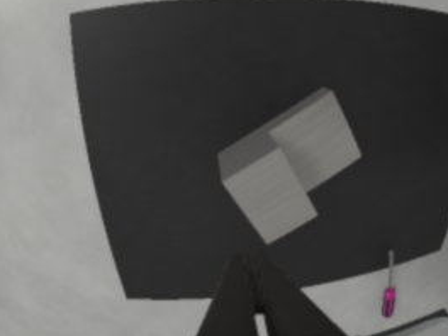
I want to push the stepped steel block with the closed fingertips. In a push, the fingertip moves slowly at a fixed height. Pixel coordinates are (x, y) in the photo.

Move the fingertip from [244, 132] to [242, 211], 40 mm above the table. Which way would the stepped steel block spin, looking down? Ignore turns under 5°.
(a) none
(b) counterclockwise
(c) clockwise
b
